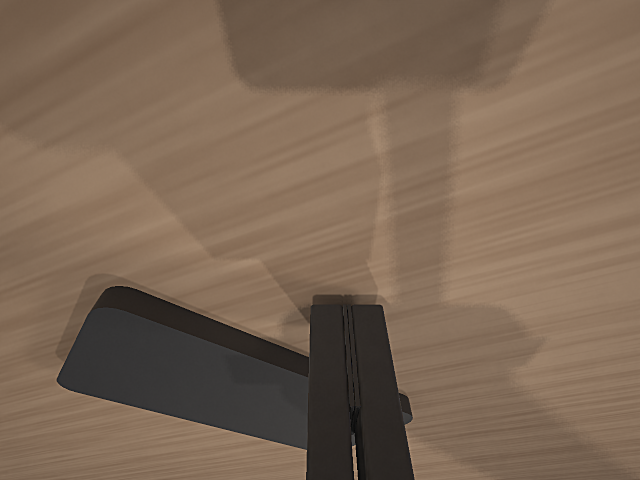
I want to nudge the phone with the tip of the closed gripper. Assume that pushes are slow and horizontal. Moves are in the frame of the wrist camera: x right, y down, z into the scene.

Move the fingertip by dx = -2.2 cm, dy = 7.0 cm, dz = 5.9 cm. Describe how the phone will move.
It slides, and turns clockwise by about 40° (seen from above).
